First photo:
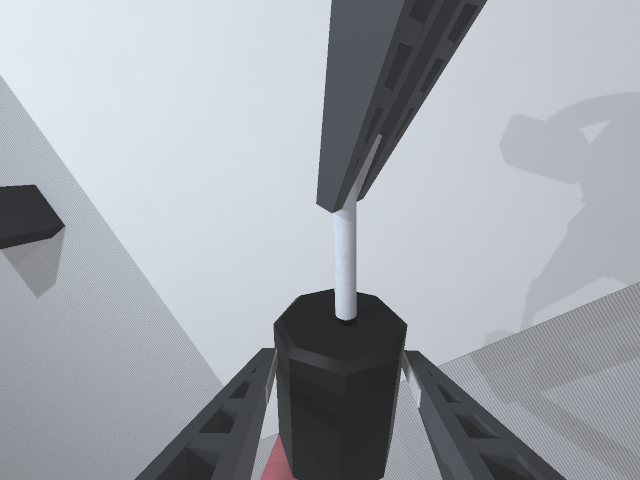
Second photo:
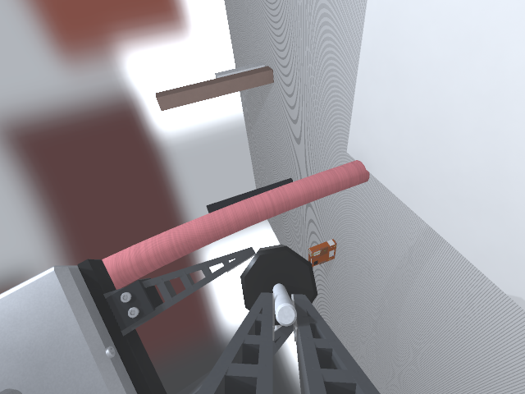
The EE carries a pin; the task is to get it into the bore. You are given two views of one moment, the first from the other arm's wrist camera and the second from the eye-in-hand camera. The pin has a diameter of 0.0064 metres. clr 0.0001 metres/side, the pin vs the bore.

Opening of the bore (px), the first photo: [348, 319]
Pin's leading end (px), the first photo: [346, 315]
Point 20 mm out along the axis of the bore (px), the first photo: [351, 259]
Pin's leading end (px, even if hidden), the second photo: [279, 290]
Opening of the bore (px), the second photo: [280, 290]
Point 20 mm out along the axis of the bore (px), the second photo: [283, 299]
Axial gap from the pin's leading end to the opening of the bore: 1.7 mm
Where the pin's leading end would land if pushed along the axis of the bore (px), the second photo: [279, 289]
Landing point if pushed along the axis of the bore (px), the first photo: [345, 320]

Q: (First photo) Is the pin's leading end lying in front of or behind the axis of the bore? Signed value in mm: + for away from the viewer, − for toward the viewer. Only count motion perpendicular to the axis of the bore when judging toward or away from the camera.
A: -0.5

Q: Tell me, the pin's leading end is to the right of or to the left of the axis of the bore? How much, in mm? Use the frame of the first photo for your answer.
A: Left, 0.7 mm

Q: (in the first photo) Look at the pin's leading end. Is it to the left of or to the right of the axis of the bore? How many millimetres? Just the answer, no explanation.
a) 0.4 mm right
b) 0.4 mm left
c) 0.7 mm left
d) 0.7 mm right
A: c

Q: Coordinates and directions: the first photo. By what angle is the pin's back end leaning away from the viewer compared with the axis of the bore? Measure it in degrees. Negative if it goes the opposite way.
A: 1

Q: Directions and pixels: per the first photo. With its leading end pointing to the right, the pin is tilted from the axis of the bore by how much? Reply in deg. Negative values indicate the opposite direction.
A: 3

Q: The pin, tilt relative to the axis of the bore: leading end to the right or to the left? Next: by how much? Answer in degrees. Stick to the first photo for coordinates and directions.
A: Right, 3°
